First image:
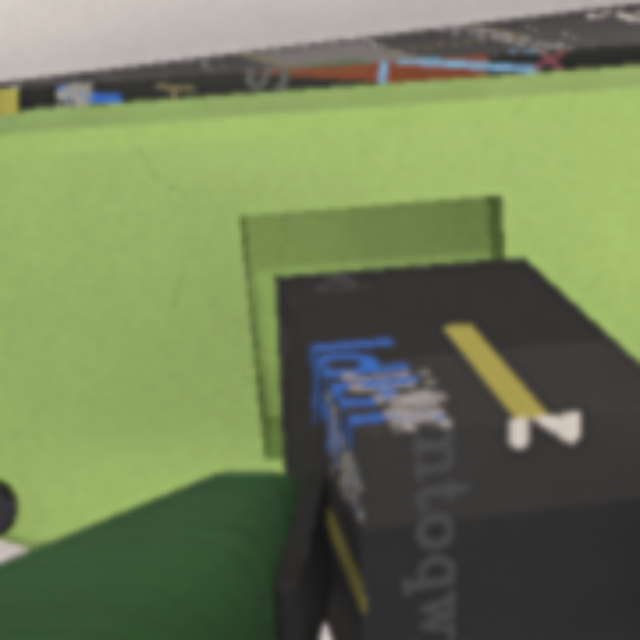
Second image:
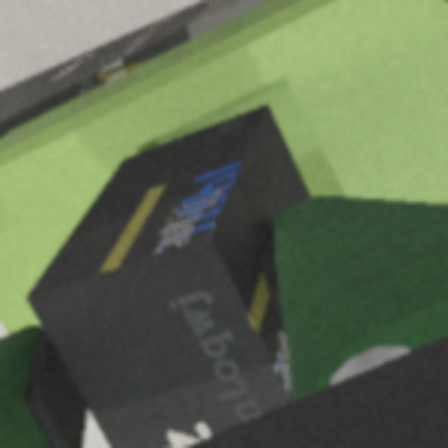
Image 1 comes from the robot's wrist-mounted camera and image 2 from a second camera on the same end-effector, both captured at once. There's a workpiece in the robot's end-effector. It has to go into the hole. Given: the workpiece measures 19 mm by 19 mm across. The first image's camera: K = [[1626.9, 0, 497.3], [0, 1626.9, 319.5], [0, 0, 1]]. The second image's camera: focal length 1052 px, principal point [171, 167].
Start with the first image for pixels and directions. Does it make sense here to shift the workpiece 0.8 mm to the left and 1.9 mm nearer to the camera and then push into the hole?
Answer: No. Tilt the workpiece's back end 8° to the left, pivoting on its tip. Roll it 3° anticlockwise, as seen from its back end. Then make that move, and guide it straight in.
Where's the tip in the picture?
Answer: [404, 386]
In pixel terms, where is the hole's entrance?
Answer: [381, 329]
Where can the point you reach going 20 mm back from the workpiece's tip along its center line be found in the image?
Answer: [469, 486]
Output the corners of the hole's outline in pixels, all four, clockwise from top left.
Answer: [239, 215], [502, 194], [514, 436], [264, 461]
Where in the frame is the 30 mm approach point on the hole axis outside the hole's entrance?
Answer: [412, 472]
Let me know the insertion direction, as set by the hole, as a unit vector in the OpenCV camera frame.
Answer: [-0.13, -0.30, 0.95]
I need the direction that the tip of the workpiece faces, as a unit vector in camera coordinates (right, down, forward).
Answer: [-0.27, -0.29, 0.92]
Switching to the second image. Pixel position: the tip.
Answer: [228, 201]
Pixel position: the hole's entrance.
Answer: [246, 183]
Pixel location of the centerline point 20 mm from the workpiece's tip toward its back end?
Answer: [191, 286]
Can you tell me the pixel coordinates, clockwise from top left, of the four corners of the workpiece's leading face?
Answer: [123, 158], [268, 102], [334, 246], [192, 291]
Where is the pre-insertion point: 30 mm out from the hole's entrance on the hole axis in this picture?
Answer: [232, 294]
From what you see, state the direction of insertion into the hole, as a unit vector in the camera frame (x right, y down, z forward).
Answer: [0.12, -0.35, 0.93]
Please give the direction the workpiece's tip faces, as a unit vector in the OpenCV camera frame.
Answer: [0.24, -0.39, 0.89]
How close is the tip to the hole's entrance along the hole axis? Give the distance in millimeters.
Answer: 8.8 mm
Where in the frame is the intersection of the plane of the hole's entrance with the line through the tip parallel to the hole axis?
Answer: [232, 175]
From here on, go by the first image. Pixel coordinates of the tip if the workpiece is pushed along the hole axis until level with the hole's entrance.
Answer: [395, 349]
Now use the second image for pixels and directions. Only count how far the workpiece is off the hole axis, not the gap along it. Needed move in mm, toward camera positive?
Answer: -0.9 mm
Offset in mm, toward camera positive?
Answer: 0.9 mm
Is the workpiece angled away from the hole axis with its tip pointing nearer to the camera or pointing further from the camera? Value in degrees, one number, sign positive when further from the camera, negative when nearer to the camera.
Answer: -4
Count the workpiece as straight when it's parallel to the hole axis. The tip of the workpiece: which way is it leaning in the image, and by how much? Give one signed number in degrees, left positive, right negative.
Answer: -7°
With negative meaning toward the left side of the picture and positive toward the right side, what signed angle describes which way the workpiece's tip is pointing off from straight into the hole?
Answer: +7°
